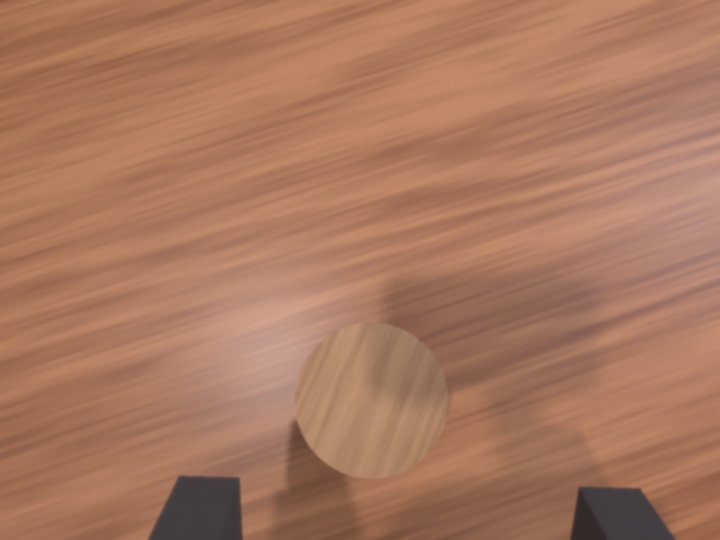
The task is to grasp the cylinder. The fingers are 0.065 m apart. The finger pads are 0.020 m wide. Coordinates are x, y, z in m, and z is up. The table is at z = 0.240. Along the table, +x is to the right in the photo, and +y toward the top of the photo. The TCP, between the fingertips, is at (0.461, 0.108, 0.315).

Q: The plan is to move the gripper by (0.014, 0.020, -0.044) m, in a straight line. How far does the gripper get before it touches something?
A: About 0.043 m

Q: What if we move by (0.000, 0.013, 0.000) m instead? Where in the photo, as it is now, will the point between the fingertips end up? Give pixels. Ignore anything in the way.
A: (405, 456)
